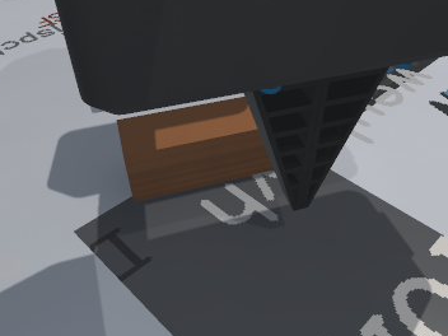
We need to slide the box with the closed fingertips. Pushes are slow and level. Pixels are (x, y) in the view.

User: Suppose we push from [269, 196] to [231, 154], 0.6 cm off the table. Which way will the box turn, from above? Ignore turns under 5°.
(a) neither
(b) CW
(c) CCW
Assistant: c
